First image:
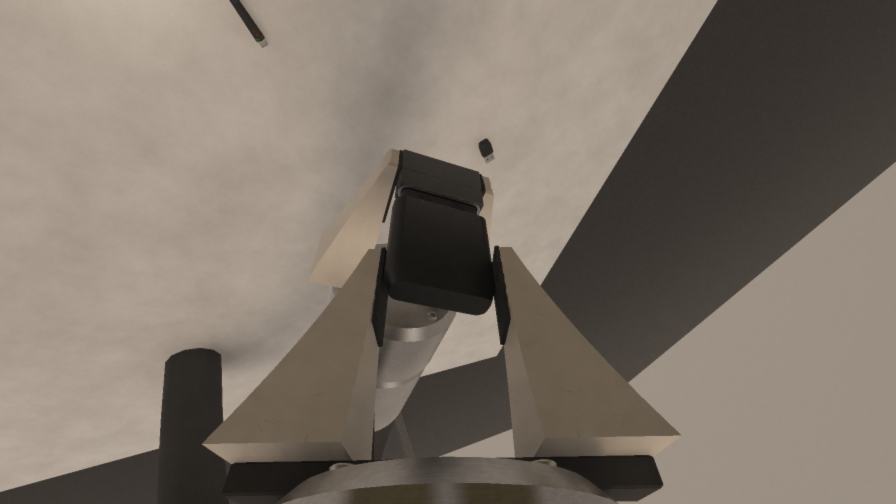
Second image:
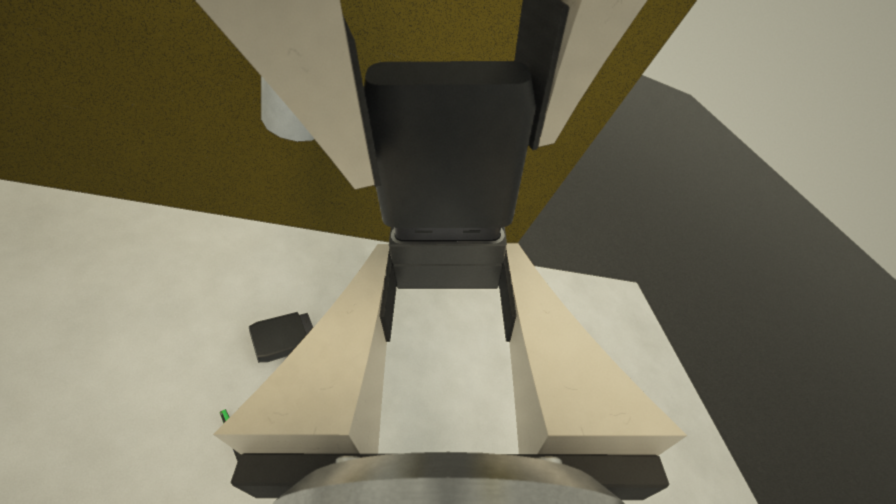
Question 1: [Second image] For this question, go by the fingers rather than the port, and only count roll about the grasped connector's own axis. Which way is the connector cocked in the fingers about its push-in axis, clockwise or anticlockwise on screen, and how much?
clockwise, 20°

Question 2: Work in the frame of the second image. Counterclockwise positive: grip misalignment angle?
-20°
